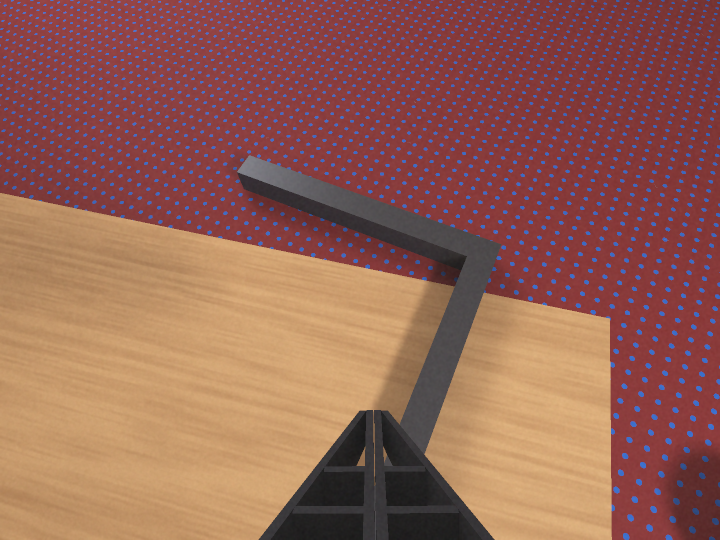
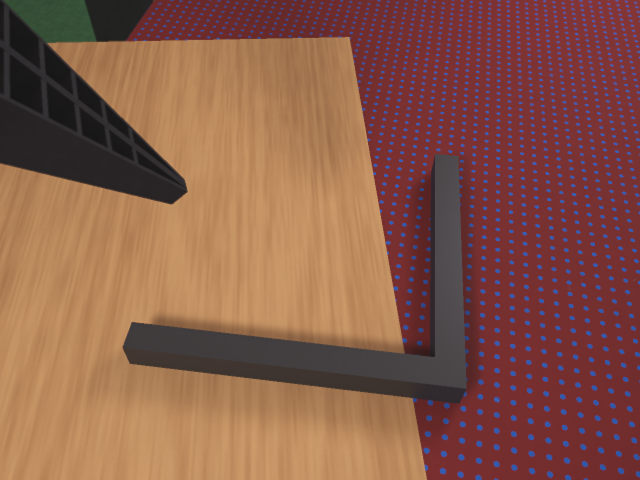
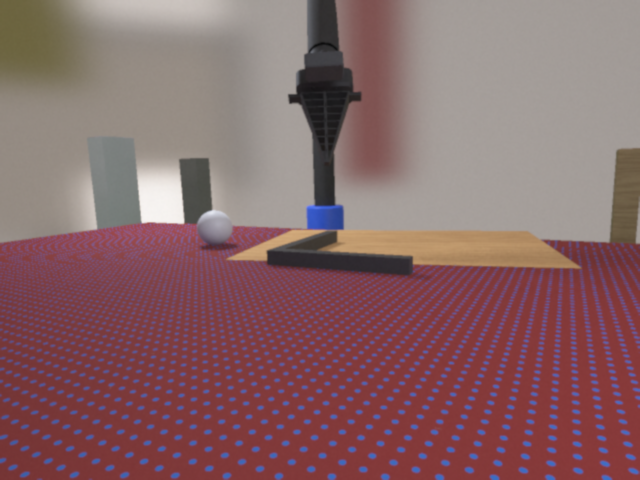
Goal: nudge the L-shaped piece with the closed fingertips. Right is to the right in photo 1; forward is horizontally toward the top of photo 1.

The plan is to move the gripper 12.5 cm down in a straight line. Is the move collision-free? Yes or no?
No
